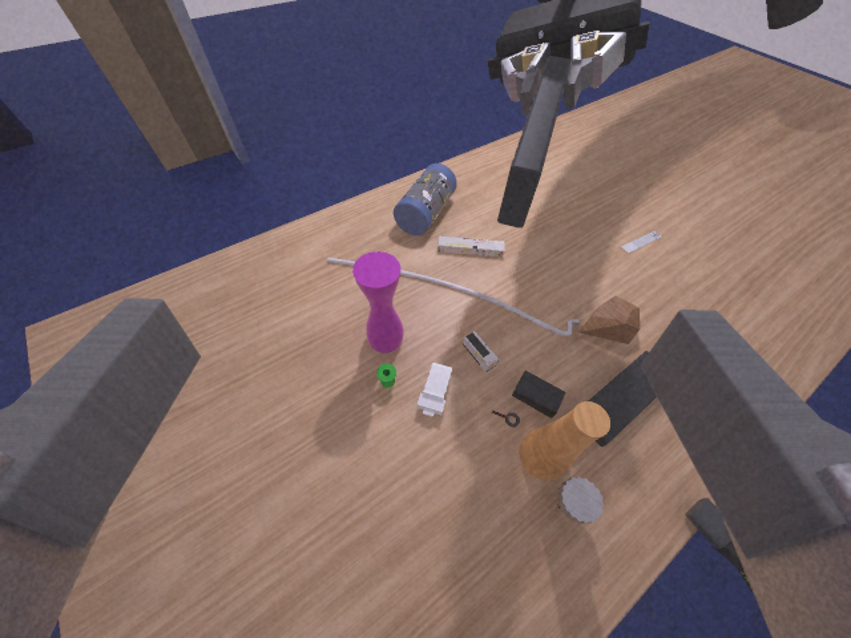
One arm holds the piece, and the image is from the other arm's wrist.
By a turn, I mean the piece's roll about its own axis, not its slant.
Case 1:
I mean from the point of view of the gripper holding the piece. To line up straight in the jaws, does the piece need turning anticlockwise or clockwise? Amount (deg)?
Clockwise, 20 deg
